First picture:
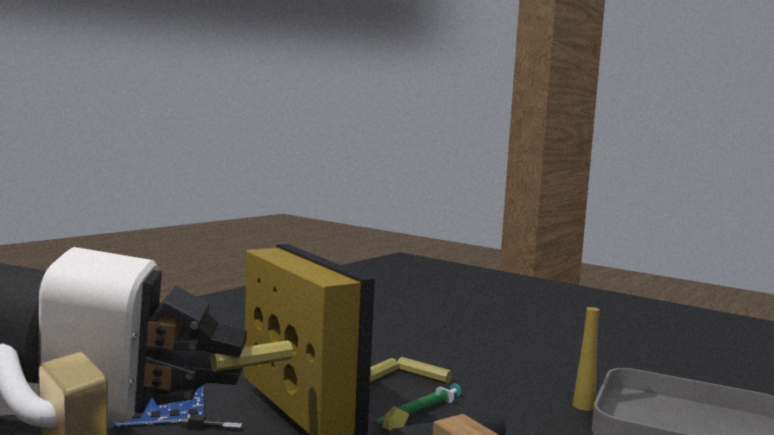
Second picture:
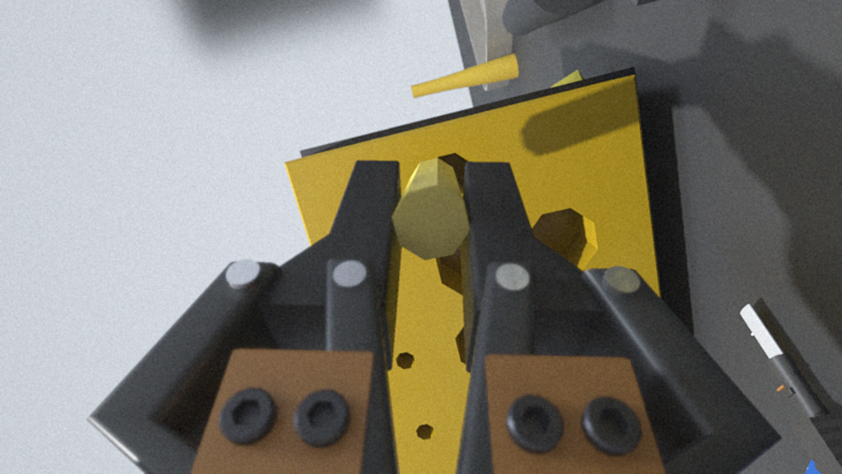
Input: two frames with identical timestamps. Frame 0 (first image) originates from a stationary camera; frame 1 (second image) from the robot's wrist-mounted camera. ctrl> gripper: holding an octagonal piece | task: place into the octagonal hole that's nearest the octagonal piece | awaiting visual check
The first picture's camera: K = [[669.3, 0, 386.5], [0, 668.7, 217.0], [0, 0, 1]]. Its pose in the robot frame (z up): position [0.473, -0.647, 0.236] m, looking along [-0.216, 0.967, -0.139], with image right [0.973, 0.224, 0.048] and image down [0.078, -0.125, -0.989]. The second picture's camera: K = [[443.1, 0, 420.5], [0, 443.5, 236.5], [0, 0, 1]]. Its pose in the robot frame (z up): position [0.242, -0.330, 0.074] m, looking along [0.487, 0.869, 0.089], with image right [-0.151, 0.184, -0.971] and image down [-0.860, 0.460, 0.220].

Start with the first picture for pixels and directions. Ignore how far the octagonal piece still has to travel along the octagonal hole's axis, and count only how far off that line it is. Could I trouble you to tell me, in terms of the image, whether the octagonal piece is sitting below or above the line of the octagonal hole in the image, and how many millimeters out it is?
Above, 4.3 mm
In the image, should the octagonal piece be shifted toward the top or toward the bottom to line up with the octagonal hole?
Toward the bottom
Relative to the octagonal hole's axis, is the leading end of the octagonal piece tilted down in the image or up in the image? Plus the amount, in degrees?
0°
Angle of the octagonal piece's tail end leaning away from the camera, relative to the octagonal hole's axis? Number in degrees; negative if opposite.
0
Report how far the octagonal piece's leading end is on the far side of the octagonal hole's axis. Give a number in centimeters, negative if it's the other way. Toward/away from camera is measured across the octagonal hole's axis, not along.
-0.35
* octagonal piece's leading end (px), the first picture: (289, 349)
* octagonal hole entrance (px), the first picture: (310, 352)
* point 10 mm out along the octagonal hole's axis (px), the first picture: (297, 354)
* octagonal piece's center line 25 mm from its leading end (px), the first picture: (254, 355)
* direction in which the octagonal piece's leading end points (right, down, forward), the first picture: [0.83, -0.03, 0.56]
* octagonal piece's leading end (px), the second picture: (433, 181)
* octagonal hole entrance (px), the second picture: (451, 175)
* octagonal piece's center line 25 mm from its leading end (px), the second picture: (432, 195)
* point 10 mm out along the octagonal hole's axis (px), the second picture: (452, 178)
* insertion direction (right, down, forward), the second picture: [0.03, -0.25, 0.97]
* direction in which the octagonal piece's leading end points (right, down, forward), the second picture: [0.04, -0.25, 0.97]
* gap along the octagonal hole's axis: 1.74 cm
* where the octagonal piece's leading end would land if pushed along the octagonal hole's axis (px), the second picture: (433, 173)
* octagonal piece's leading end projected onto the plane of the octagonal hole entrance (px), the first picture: (311, 346)
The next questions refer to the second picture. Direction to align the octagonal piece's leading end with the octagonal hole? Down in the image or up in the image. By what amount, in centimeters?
0.03 cm down
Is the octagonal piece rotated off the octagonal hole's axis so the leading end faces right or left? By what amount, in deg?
0°
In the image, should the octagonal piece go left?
No
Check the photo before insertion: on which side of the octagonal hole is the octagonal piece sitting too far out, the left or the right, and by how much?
The left, 5.5 mm
